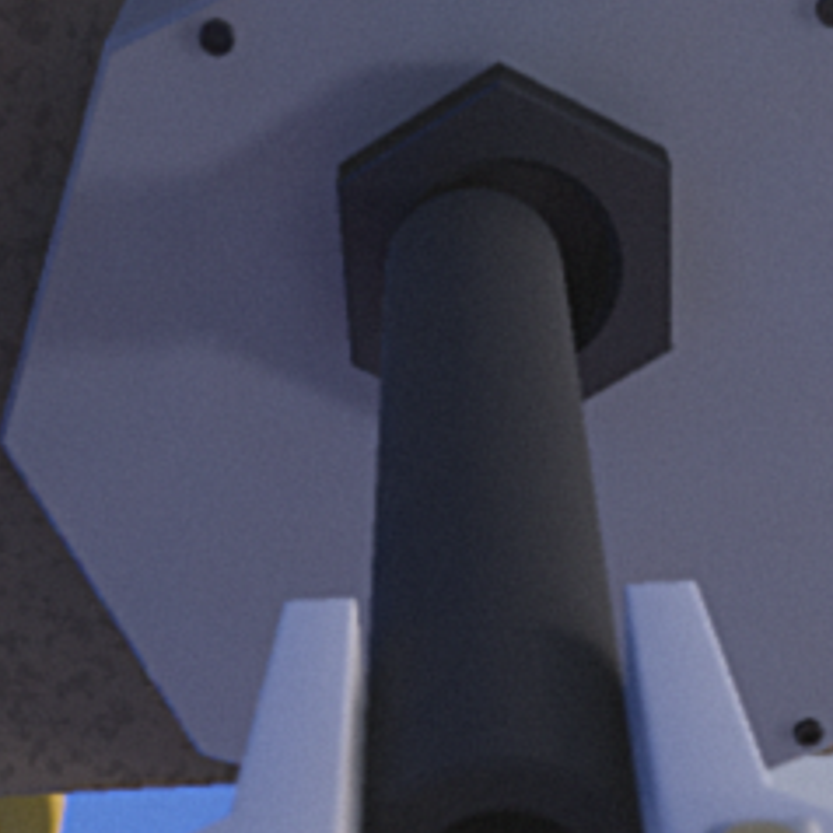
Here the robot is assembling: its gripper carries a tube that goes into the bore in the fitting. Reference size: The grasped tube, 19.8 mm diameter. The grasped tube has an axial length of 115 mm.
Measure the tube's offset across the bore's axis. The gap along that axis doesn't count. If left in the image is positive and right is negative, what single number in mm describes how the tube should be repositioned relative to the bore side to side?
-3.9 mm
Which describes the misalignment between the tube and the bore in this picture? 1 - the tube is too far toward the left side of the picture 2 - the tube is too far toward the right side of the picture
1
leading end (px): (473, 274)
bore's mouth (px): (508, 270)
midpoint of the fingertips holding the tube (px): (494, 689)
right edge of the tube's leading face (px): (561, 268)
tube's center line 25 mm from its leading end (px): (478, 361)
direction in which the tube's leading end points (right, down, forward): [-0.04, -0.51, 0.86]
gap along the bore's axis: 1.2 mm
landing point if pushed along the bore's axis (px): (473, 270)
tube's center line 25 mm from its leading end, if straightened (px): (478, 360)
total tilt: 0°
